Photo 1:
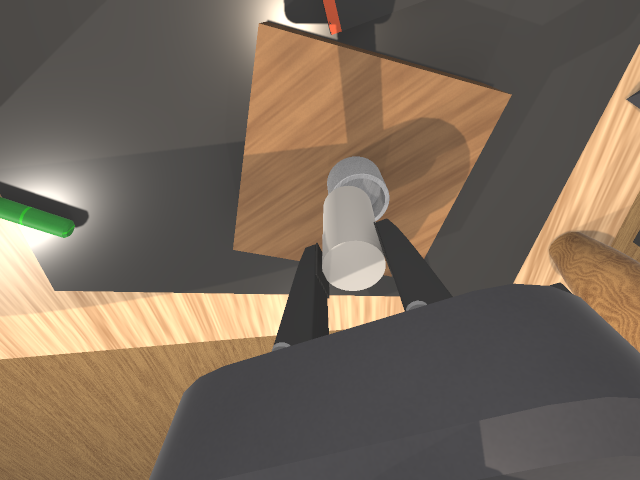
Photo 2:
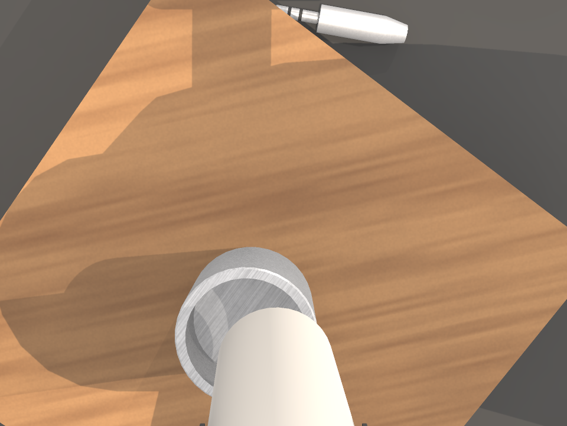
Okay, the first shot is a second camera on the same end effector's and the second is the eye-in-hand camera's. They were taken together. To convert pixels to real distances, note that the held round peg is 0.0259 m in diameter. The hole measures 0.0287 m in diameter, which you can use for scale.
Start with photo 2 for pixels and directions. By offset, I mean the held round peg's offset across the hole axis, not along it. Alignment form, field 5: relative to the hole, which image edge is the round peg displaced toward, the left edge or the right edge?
Right edge
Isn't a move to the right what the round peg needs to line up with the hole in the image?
No
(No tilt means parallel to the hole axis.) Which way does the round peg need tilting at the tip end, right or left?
Right
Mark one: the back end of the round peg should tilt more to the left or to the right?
left
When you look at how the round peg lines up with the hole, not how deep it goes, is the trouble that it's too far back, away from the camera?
Yes
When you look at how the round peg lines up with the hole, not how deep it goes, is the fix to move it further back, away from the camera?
No
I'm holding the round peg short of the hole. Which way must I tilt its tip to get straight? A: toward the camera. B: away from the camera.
B
